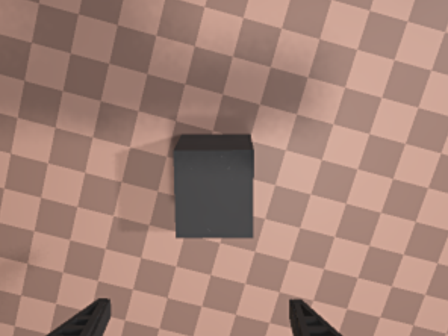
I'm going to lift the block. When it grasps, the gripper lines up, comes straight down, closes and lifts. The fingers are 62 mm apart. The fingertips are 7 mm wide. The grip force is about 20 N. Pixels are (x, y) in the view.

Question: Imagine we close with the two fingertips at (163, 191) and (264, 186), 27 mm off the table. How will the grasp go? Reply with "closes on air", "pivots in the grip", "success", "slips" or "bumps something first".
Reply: success
